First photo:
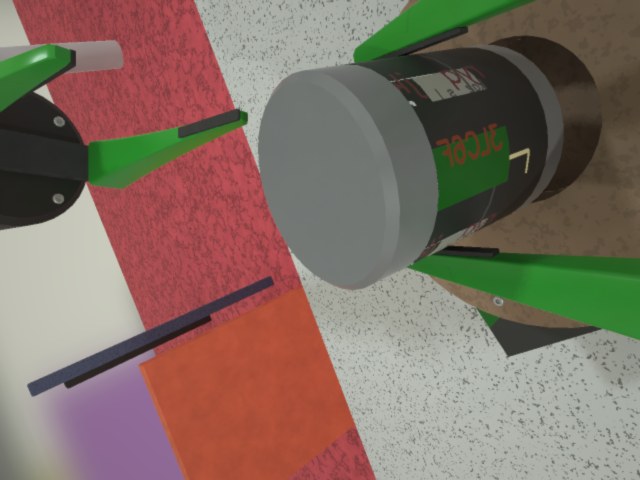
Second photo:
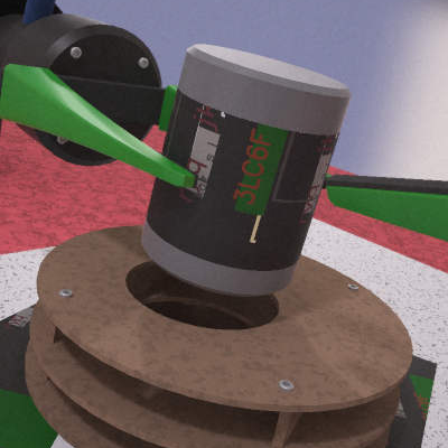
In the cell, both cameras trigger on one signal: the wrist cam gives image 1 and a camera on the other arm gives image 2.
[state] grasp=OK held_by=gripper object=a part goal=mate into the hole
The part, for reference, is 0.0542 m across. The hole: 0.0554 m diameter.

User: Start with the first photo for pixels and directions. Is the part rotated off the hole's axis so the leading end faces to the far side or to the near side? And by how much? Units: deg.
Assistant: Near side, 5°
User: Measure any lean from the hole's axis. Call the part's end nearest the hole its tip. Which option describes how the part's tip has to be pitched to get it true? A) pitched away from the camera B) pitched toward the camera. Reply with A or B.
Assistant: A
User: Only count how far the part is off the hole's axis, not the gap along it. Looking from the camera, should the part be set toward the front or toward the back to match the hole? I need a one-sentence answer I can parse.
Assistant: It should be set toward the front.
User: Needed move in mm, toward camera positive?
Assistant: 2.9 mm
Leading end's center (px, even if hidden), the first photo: (481, 134)
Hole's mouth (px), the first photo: (509, 125)
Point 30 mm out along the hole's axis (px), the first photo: (460, 141)
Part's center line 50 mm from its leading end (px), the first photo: (369, 171)
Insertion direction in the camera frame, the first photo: [0.74, -0.31, 0.59]
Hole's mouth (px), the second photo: (203, 290)
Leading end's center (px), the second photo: (216, 258)
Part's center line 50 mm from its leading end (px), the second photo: (254, 122)
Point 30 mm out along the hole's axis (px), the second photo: (220, 211)
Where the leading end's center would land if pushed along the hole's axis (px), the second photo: (208, 294)
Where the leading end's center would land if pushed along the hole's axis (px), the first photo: (502, 128)
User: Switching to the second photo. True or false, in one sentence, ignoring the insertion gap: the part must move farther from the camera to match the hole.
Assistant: True, it must move farther from the camera.
